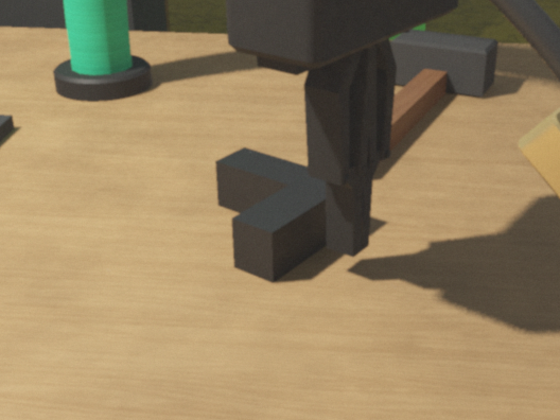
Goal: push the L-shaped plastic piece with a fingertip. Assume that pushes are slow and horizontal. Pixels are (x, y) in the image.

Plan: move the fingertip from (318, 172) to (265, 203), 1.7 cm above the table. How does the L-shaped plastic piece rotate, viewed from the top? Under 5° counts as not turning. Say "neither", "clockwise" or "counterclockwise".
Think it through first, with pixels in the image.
In the image, it goes mostly left.
The center of mass is at (282, 207).
The push's line passes above the center of mass.
Pushing left, above the center of mass, turns it counterclockwise.
Answer: counterclockwise
